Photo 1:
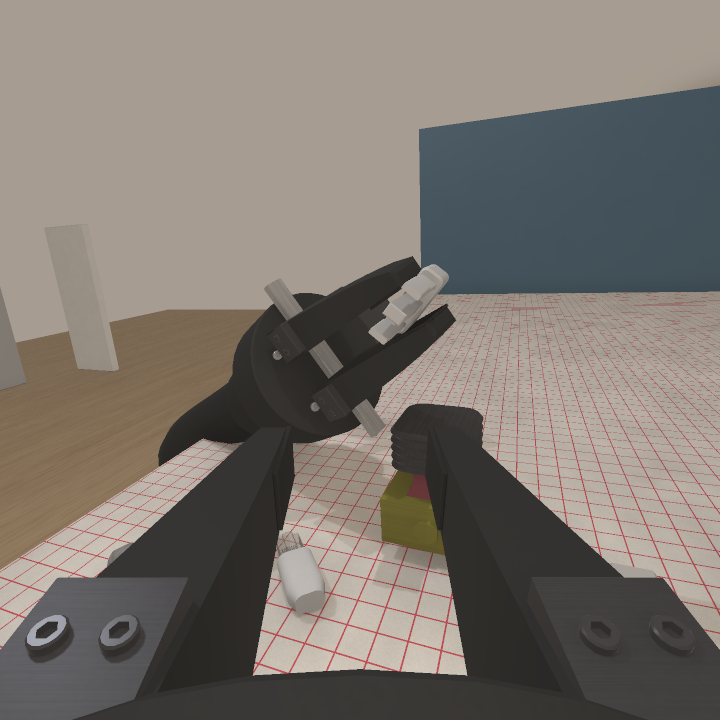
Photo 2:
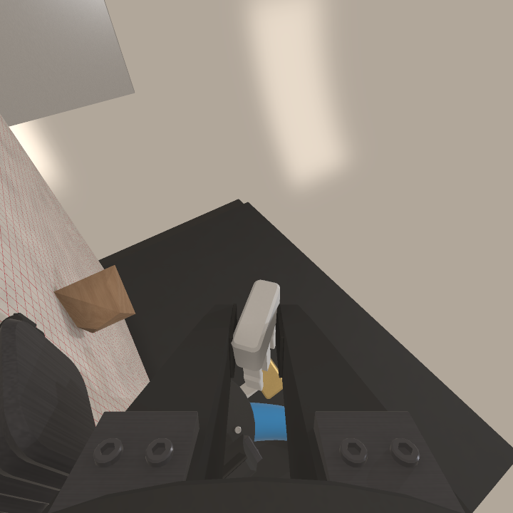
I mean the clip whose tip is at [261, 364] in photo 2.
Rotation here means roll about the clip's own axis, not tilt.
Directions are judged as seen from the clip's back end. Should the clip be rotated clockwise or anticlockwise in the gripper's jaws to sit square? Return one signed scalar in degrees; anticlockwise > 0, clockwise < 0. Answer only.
18

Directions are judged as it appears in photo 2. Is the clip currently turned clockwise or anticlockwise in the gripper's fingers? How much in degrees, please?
18° clockwise

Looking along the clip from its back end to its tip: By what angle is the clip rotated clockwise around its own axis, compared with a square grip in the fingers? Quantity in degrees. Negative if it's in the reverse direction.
18

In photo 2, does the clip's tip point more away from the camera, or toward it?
Away
